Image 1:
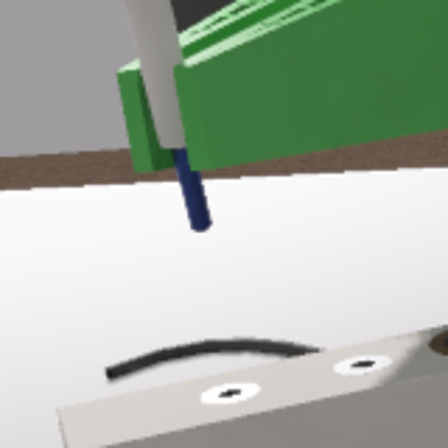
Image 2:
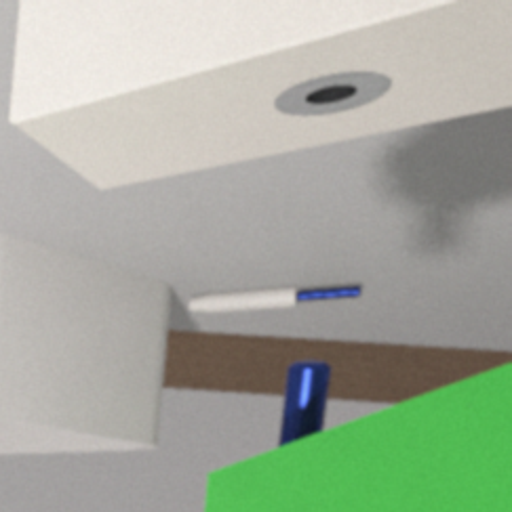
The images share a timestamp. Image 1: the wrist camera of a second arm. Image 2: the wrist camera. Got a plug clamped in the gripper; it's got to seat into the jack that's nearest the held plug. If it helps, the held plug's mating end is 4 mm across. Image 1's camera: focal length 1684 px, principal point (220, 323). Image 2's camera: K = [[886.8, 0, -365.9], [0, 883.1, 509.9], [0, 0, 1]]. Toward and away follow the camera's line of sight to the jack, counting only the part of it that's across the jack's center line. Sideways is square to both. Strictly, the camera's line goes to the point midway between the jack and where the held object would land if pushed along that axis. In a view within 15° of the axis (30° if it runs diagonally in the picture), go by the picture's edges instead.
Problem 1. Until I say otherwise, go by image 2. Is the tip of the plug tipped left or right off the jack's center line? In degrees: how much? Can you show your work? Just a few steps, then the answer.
Tip at (310, 361)
10 mm back along its center line: (299, 447)
If it were straight, that would be at (302, 449)
The difference has a component of 3.3 px left
At about 10.87 px/mm, that's 3.3 / 10.87 = 0.3 mm
Its back end leans asin(0.3 / 10) = 2° that way, so its tip points right
Final answer: 2° right

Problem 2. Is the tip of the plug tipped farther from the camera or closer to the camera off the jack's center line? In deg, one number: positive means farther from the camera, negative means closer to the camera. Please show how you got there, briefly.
If it were straight, the plug would be seen about 79° from end-on
It's seen about 98° from end-on
Its back end leans 98 - 79 = 19° farther from the camera, so its tip points closer to the camera
Final answer: -19
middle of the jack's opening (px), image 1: (230, 393)
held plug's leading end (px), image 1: (202, 228)
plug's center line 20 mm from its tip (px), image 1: (177, 127)
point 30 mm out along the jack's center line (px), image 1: (201, 231)
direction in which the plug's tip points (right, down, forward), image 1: [0.20, 0.82, 0.54]
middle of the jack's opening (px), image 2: (331, 94)
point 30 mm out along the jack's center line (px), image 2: (307, 356)
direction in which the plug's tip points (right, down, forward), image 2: [-0.08, -0.96, -0.27]
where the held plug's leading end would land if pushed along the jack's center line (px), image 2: (333, 94)
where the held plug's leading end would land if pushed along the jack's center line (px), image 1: (231, 393)

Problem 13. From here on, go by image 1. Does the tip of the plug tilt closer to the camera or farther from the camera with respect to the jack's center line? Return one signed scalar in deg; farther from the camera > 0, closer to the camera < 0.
18

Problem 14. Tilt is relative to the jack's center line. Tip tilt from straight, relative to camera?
18° away from the camera.
